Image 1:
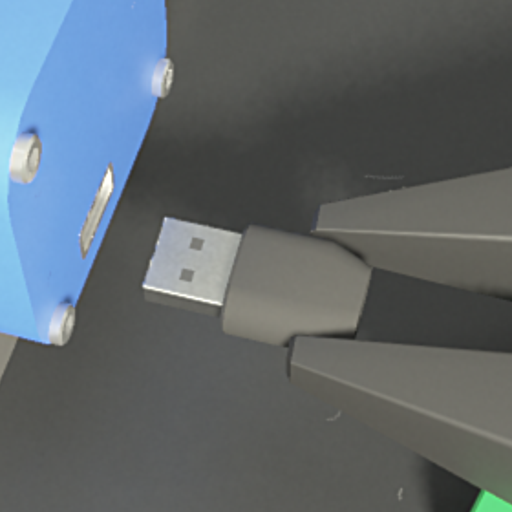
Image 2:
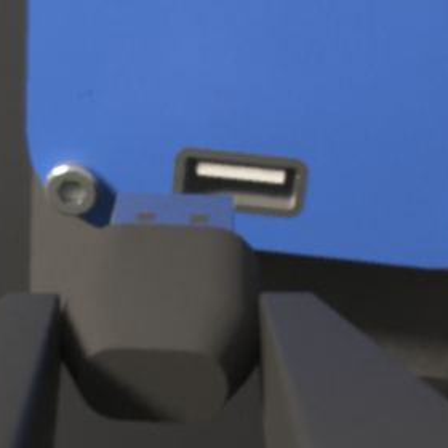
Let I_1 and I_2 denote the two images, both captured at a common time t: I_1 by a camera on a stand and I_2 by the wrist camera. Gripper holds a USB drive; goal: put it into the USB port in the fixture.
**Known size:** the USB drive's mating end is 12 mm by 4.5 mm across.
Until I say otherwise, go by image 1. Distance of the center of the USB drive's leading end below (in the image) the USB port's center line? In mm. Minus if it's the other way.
5

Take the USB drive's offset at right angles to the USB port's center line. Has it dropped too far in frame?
Yes

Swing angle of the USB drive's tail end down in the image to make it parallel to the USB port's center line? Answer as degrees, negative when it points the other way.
1

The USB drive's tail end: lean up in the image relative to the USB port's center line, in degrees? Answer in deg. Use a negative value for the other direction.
1

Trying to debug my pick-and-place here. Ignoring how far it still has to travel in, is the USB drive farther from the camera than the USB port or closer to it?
Closer

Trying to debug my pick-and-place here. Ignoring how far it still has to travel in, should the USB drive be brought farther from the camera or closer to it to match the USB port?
Farther

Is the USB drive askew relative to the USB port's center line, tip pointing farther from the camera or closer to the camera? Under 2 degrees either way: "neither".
neither

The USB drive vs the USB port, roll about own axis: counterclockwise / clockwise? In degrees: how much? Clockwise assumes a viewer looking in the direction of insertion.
counterclockwise, 4 degrees

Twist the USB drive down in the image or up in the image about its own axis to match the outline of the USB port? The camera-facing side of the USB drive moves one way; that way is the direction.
up

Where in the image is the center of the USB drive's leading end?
x=154, y=258

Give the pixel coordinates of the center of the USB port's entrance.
x=97, y=210

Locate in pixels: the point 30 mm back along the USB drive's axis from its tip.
x=355, y=304

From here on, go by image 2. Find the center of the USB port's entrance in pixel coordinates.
x=239, y=183

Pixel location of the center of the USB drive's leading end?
x=176, y=212

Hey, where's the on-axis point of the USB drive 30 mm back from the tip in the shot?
x=153, y=379

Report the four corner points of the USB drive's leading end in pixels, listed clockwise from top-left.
x=117, y=191, x=235, y=194, x=234, y=234, x=118, y=230

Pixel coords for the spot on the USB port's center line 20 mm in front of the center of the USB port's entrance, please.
x=231, y=268

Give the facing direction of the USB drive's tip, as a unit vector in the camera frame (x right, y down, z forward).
[0.07, -0.48, 0.88]

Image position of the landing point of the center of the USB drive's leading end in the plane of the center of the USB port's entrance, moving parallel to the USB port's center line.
x=185, y=169

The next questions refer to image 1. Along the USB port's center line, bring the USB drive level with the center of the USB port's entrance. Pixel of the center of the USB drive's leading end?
x=82, y=240
